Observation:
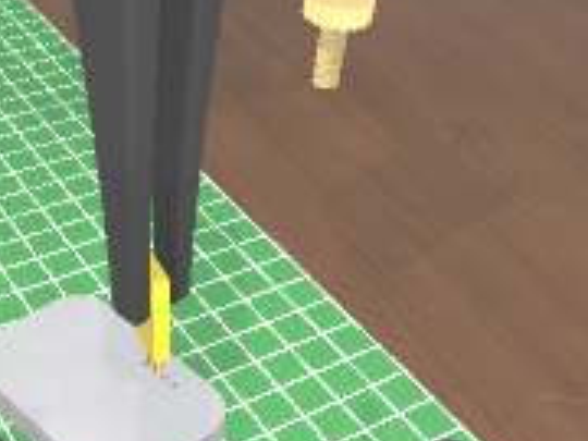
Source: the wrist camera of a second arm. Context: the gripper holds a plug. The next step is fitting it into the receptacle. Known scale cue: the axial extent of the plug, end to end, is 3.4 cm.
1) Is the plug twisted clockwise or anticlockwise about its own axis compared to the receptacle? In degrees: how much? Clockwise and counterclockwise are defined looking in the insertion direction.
22° clockwise
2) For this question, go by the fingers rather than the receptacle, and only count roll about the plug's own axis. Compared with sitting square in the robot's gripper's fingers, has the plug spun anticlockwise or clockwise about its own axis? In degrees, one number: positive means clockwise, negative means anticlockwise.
+22
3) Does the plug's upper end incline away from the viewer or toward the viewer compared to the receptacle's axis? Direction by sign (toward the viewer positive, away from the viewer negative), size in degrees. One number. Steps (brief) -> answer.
Tip at [152, 367]
30 mm back along its center line: [150, 277]
If it were straight, that would be at [151, 280]
The difference has a component of 2.9 px away from the viewer
At about 2.66 px/mm, that's 2.9 / 2.66 = 1.1 mm
Its upper end leans asin(1.1 / 30) = 2° that way, so its tip points toward the viewer
Answer: -2
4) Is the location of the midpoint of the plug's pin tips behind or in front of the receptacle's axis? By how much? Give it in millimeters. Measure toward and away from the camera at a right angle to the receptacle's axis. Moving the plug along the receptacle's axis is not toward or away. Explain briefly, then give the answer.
Tip at [152, 367], receptacle at [160, 373]
Gap along the axis ≈ 0.6 mm
Pushed straight in, it lands at [152, 369]
Its miss has a component of 4.2 px away from the viewer
Scale that way ≈ 2.61 px/mm
Offset = 4.2 / 2.61 = 1.6 mm
Answer: 1.6 mm behind
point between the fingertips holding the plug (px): [151, 304]
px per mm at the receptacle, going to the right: 3.6
